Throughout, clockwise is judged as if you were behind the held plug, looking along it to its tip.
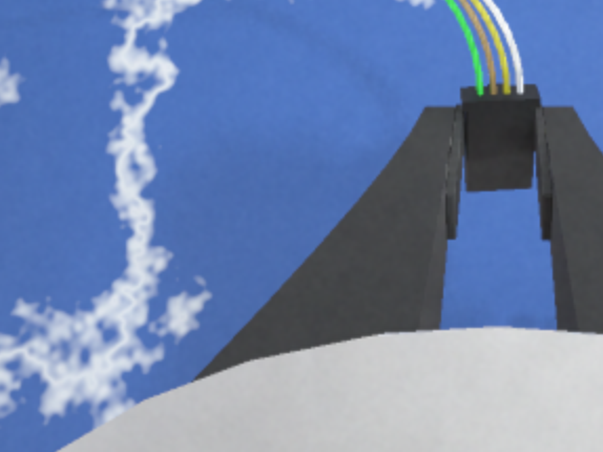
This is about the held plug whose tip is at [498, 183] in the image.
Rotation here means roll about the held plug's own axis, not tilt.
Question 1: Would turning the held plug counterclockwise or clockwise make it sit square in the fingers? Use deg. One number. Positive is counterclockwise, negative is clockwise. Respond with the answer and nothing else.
-7
